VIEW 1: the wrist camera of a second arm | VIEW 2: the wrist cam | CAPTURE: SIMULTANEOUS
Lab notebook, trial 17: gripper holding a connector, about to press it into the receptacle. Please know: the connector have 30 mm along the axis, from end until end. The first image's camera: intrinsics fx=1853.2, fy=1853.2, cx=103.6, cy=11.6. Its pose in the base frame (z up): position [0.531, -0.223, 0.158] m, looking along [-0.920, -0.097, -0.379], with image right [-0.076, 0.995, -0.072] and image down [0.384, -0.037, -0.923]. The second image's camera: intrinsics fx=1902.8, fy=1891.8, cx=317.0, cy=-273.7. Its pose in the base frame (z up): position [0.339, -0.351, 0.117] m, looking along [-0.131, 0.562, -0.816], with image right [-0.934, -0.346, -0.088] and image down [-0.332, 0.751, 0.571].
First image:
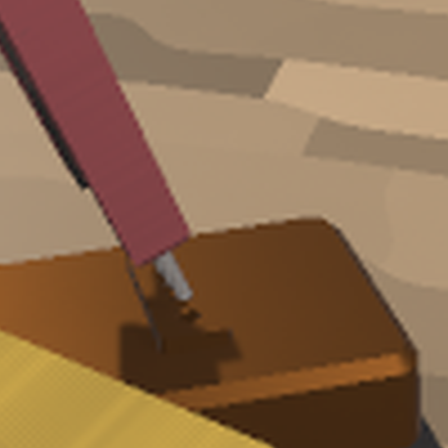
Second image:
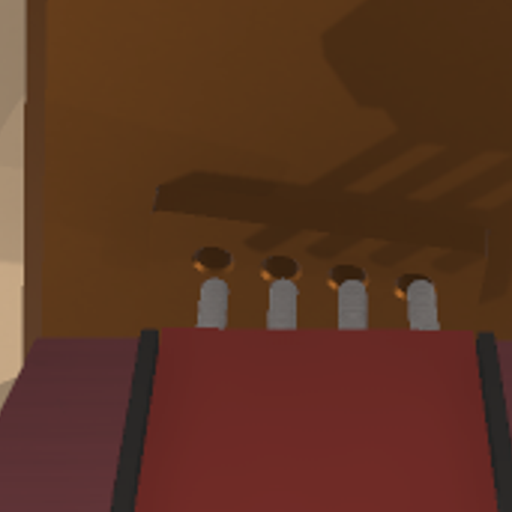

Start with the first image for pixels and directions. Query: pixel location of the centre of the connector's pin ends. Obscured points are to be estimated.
[168, 273]

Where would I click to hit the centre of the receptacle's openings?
[176, 287]

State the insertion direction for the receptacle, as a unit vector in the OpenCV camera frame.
[0.07, 0.92, 0.38]

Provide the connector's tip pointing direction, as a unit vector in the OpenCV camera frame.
[0.42, 0.83, 0.36]

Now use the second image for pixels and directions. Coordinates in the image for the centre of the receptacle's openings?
[313, 274]

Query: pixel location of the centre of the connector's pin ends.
[317, 291]

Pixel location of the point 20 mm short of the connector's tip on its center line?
[316, 459]

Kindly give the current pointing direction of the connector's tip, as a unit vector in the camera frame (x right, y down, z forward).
[0.00, -0.25, 0.97]

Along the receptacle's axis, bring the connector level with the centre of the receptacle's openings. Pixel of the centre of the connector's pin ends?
[320, 267]

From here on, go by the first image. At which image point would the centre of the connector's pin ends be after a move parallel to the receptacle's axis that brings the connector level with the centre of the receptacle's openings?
[169, 287]

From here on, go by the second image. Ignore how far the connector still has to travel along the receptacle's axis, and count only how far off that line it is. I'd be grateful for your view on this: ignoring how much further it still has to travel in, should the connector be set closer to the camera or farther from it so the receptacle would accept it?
farther

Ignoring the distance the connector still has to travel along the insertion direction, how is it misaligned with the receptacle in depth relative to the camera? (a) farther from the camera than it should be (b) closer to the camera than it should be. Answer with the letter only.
b

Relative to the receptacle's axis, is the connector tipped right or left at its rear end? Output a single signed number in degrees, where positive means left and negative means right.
-3

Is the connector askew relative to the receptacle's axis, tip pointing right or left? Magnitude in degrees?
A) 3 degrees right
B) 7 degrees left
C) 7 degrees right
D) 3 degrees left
D

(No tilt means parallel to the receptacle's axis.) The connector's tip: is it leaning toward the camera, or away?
away

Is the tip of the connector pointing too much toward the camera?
No

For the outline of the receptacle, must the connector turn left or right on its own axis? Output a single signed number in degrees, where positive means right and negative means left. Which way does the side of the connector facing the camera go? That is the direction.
6

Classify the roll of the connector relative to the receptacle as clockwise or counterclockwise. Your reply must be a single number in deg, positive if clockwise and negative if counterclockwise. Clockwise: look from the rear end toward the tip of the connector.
-6

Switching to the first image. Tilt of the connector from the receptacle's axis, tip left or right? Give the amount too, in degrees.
Right, 21 degrees

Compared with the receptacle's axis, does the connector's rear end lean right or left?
Left
